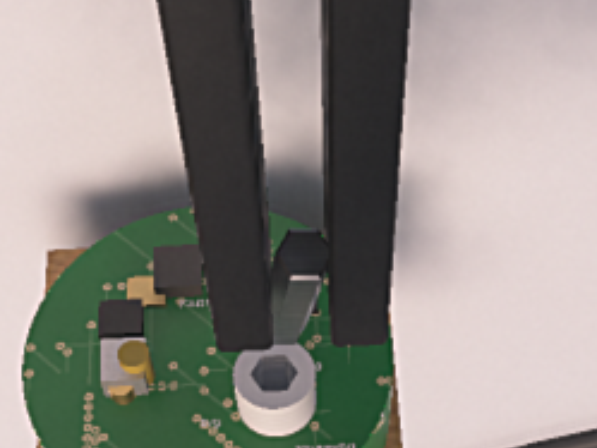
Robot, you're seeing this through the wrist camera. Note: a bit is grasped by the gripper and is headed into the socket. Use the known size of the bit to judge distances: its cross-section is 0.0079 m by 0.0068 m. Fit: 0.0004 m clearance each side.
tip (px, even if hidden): (282,324)
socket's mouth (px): (274,373)
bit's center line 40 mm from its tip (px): (301,263)
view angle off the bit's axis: 12°
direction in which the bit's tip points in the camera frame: [-0.08, 0.08, 0.99]
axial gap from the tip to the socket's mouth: 18.0 mm
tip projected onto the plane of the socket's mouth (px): (287,379)

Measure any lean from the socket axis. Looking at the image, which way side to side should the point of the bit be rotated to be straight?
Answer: Right

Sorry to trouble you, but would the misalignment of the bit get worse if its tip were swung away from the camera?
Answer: Yes

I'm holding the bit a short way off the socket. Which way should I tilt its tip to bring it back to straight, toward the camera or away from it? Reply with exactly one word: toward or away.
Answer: toward

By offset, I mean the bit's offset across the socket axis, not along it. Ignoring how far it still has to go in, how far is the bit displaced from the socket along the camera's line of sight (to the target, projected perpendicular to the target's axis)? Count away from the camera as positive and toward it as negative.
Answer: -1.4 mm

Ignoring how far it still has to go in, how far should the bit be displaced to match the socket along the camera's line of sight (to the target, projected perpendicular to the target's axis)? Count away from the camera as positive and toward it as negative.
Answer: +1.4 mm

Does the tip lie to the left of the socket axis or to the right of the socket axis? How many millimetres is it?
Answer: right, 2.2 mm

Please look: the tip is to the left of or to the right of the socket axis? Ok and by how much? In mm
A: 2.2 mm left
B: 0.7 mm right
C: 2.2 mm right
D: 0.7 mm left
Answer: C
